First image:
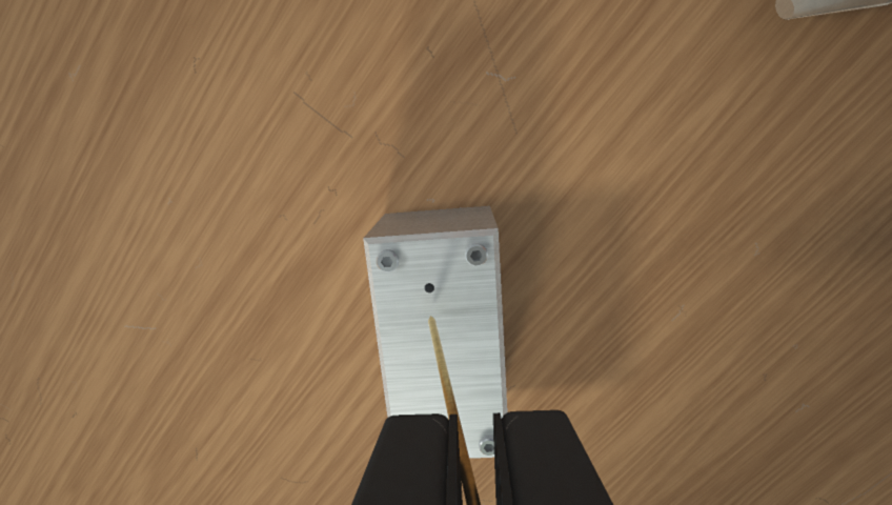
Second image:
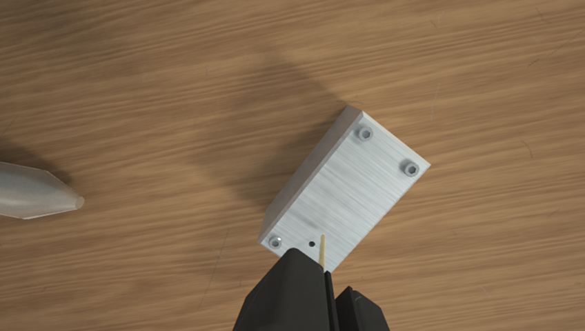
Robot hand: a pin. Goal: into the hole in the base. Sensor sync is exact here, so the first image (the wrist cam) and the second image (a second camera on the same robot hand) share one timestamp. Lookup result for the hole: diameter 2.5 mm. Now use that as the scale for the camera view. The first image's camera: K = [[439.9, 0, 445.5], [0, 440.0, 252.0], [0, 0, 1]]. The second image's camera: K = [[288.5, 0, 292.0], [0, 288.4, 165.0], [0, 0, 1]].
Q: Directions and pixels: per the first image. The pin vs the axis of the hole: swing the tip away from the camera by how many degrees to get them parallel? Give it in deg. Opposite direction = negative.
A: 1

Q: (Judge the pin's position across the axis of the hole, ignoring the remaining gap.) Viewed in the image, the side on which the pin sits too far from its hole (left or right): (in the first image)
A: Right

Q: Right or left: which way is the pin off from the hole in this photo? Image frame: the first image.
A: It's off to the right.

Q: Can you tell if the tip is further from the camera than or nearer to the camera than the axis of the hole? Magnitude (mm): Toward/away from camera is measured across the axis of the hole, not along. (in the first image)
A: 6.4 mm further

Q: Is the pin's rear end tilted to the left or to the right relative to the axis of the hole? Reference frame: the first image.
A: right
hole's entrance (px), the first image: (429, 288)
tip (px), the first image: (430, 316)
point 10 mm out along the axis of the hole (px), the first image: (426, 304)
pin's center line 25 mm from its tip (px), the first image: (444, 375)
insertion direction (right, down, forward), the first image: [0.03, -0.27, 0.96]
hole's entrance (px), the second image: (311, 244)
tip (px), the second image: (323, 234)
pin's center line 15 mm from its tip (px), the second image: (322, 250)
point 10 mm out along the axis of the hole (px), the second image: (312, 259)
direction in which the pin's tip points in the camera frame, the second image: [0.13, -0.13, 0.98]
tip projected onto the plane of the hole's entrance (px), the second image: (322, 232)
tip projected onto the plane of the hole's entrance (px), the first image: (431, 313)
